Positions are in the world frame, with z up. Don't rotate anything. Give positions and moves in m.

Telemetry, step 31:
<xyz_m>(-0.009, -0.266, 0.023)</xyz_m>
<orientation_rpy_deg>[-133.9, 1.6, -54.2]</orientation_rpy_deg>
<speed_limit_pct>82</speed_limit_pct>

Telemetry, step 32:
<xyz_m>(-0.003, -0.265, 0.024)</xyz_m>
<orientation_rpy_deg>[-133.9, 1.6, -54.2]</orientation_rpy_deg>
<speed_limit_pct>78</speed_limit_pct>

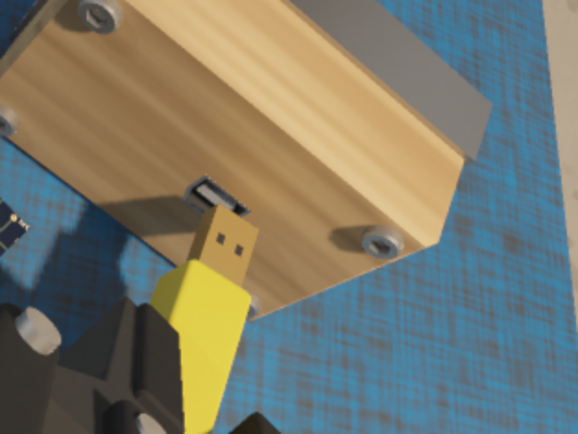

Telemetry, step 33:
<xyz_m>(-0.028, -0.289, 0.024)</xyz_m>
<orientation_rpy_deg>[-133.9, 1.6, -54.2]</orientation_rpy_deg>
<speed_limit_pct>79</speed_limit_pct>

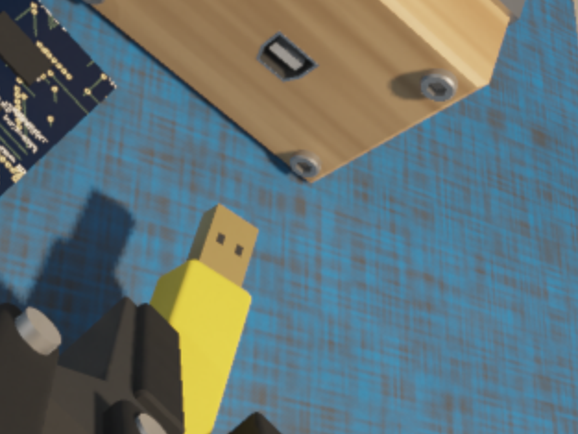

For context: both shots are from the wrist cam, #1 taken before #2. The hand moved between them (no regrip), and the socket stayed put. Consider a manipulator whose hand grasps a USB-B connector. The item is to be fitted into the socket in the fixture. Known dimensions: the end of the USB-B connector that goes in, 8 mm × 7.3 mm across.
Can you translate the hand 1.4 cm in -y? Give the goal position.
(-0.028, -0.303, 0.024)
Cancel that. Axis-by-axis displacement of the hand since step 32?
(-0.025, -0.024, 0.000)
